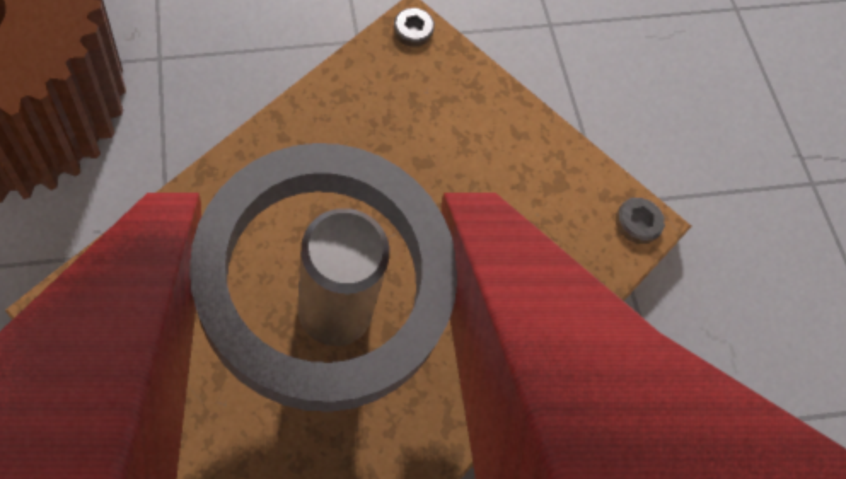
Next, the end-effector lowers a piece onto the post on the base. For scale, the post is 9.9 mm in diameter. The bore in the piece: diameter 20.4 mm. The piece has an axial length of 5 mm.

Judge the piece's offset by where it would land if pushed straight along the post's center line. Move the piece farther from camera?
Yes
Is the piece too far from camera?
No
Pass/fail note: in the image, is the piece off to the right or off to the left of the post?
Off to the left
